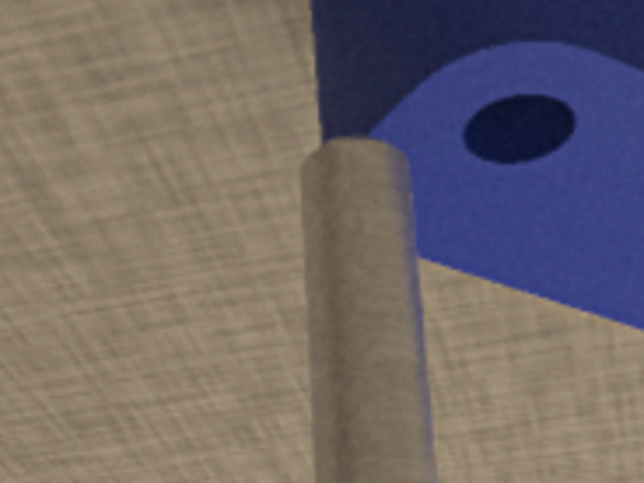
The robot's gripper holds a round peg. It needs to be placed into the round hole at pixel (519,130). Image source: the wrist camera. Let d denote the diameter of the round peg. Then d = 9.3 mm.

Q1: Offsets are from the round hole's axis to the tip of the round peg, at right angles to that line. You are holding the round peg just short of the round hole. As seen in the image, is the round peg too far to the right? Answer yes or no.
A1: No

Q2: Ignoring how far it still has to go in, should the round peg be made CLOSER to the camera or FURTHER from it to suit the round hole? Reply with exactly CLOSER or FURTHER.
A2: FURTHER

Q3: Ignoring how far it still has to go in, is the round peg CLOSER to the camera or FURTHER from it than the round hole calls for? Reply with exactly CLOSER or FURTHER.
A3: CLOSER

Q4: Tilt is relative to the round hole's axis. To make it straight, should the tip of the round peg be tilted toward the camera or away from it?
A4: The tip should be tilted 4.3° away from the camera.
